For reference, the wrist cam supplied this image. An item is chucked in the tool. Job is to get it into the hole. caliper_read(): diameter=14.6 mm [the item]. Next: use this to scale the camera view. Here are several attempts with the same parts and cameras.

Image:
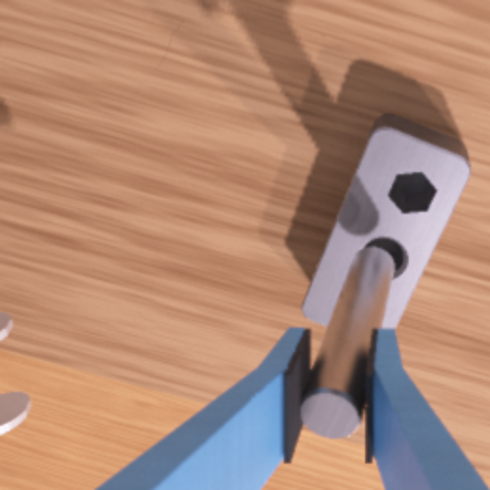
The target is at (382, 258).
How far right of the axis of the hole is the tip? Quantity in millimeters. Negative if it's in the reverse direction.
-2.8
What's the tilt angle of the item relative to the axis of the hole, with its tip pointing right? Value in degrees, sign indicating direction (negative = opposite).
3
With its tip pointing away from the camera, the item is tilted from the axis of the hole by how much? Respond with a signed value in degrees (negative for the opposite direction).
-1

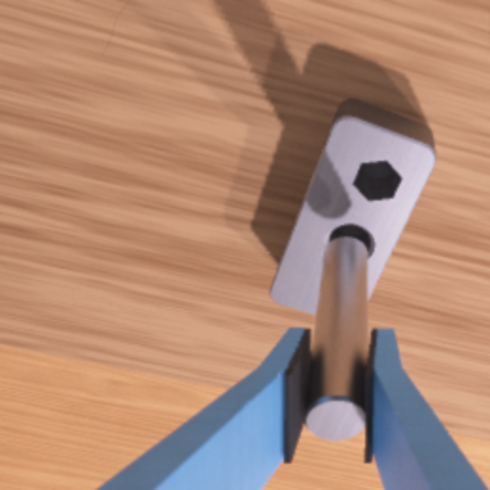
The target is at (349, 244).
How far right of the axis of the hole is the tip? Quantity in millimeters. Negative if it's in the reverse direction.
-0.7
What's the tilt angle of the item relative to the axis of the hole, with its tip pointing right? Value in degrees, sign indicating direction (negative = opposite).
-4
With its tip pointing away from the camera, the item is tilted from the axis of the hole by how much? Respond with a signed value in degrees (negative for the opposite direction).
1

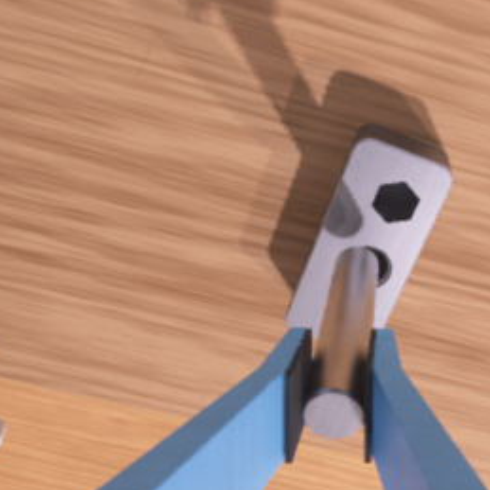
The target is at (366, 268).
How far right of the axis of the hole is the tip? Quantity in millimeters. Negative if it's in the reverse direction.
-3.5
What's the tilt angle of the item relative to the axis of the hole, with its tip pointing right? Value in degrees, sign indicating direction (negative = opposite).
0
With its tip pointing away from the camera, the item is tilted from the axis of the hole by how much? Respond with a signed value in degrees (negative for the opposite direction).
0

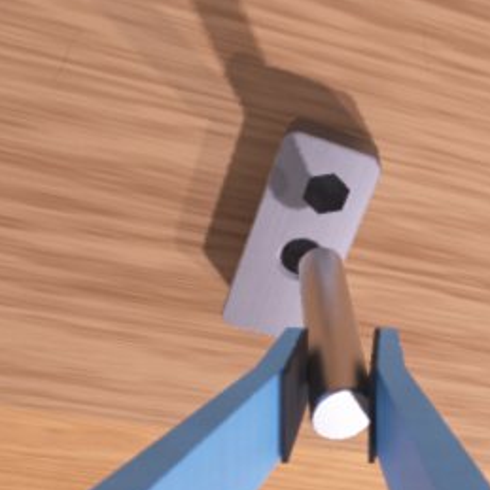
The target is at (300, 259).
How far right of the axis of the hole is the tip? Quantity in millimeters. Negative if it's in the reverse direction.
7.1
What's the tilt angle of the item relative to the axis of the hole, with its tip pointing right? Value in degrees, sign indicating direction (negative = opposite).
-8

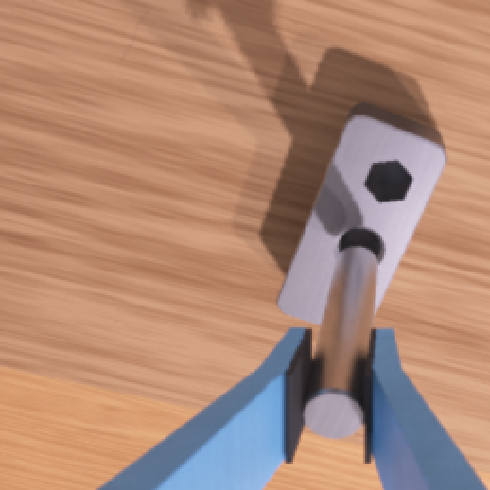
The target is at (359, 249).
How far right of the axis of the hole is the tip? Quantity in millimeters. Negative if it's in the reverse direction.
0.0
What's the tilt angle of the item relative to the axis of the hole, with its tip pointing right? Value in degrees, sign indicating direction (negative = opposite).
0
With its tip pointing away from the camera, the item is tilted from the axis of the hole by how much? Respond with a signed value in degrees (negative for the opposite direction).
0

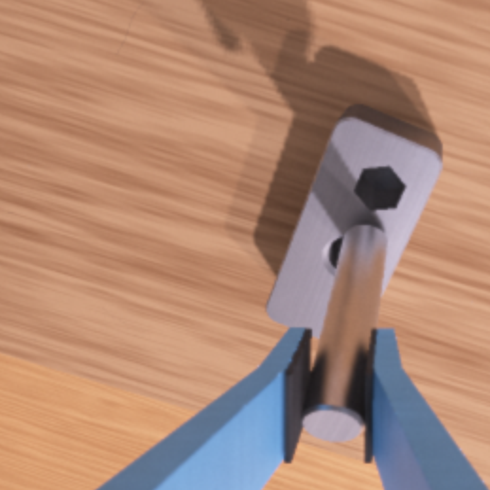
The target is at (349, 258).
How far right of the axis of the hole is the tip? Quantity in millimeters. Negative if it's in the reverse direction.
3.4
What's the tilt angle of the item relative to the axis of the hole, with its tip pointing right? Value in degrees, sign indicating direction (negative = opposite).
-5
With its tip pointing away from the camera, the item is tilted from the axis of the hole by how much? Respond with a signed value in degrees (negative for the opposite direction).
-12

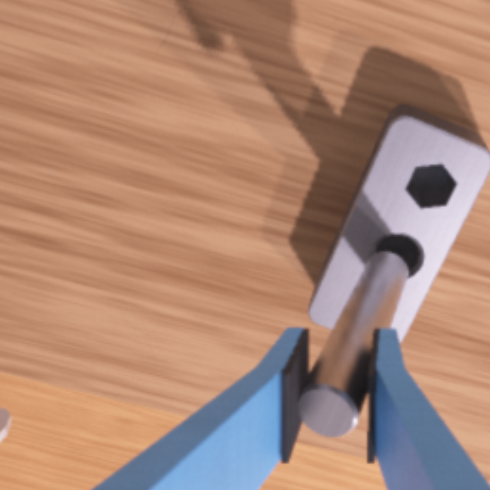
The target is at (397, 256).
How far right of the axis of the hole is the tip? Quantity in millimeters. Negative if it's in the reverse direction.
-3.1
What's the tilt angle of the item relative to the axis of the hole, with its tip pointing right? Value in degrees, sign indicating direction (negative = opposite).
12
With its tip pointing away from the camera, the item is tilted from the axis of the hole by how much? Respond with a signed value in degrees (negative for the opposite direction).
0

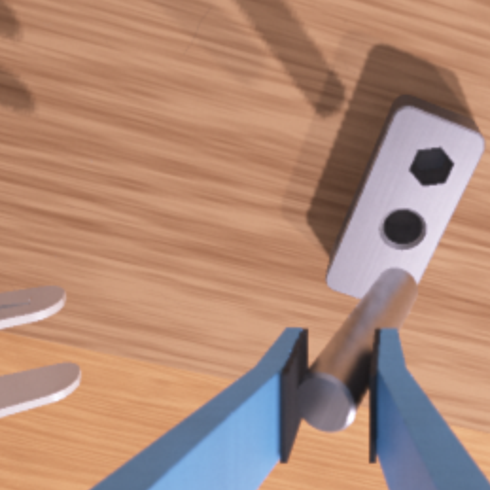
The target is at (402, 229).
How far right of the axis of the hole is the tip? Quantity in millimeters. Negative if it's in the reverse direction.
-2.4
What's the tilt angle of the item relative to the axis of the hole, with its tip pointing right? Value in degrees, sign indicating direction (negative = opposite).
17
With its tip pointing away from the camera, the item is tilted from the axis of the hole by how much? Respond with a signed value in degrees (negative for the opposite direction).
11
